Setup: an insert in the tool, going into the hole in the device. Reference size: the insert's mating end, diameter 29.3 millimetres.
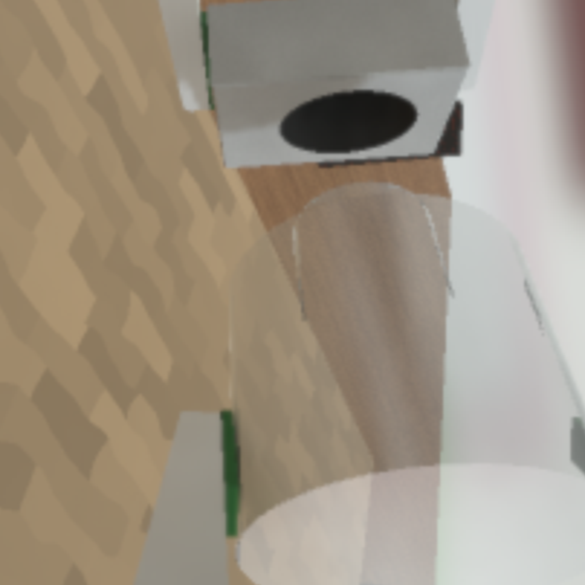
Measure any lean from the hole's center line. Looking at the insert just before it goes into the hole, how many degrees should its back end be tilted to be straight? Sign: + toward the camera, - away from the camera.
-20.9°
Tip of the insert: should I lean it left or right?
Right.
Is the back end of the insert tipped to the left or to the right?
right
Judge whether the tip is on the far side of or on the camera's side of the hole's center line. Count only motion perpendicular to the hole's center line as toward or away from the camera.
camera's side
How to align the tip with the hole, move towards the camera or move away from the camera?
away
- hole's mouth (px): (347, 124)
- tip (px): (360, 226)
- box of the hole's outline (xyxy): [279, 90, 417, 153]
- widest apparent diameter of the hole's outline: 139 px
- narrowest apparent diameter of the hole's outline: 61 px
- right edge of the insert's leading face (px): (425, 216)
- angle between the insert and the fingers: 39.3°
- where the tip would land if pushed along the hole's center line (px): (343, 107)
